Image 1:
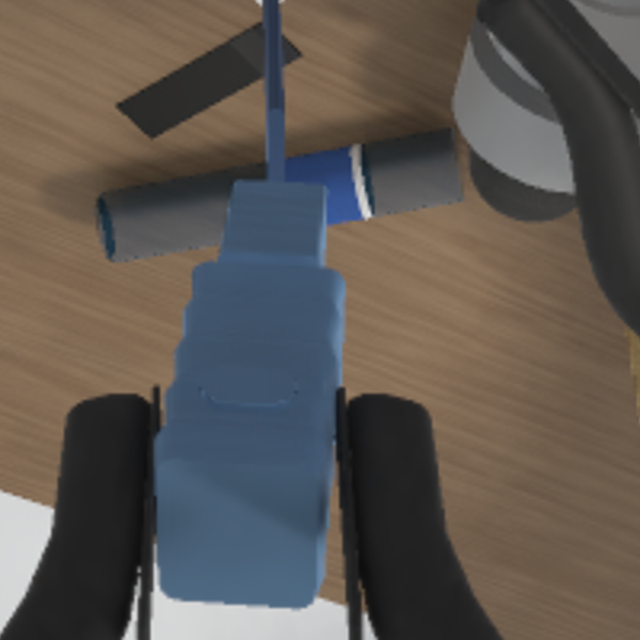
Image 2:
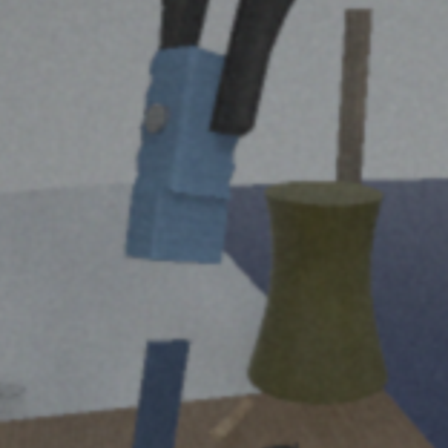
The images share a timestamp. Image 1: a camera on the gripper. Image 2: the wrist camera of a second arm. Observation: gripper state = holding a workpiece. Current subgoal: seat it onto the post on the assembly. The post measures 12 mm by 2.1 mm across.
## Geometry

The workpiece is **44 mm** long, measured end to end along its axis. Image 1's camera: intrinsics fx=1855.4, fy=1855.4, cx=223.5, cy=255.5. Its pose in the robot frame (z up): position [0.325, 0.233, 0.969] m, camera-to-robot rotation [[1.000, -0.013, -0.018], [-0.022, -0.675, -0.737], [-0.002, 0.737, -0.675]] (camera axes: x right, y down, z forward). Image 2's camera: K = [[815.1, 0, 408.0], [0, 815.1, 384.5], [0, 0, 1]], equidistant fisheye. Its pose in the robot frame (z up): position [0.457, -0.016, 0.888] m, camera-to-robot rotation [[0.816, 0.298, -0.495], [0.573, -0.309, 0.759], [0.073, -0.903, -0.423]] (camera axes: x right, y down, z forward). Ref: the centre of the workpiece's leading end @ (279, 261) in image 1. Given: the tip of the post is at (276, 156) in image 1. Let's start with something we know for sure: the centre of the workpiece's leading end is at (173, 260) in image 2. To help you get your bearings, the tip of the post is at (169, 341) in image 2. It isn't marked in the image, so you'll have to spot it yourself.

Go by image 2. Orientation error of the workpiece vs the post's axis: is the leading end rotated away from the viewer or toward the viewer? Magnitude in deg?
4° toward
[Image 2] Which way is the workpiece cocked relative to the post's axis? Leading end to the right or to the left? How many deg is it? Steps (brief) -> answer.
Leading end at (173, 260)
30 mm back along its center line: (191, 119)
If it were straight, that would be at (200, 120)
The difference has a component of 9.3 px to the left
At about 4.74 px/mm, that's 9.3 / 4.74 = 2.0 mm
Its back end leans asin(2.0 / 30) = 4° that way, so its leading end points to the right
Answer: 4° right
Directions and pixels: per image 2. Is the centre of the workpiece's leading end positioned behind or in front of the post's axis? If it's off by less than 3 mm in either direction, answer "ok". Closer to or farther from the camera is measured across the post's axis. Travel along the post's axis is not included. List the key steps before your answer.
Image 2: leading end at (173, 260), post at (169, 341)
Image 1: leading end at (279, 261), post at (276, 156)
Let g be the gap along the axis, d the offset away from image 2's camera, and s the offset to the right in image 2
s ≈ -2.0 mm
In image 2 it looks 16.8 mm out along the axis: 0.98 g + 0.22 d = 16.8
In image 1 it looks 0.0 mm across the axis (right is positive): -0.73 d + 0.68 s = 0.0
Solving: g = 17.6 mm, d = -1.9 mm
Answer: ok
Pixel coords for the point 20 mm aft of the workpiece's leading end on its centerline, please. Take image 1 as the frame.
(261, 373)
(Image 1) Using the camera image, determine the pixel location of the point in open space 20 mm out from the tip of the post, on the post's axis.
(279, 251)
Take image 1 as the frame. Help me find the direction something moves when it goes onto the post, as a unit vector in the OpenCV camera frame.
[0.01, -0.54, 0.84]
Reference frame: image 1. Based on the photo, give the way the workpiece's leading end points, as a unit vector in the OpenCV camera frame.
[0.11, -0.54, 0.84]
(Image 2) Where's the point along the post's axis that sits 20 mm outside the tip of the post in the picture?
(184, 250)
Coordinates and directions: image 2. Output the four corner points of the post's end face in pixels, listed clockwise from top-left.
(145, 340), (186, 339), (192, 341), (151, 343)
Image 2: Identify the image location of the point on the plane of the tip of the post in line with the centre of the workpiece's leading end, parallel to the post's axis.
(160, 341)
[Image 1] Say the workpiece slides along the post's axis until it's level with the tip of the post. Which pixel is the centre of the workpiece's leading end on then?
(276, 176)
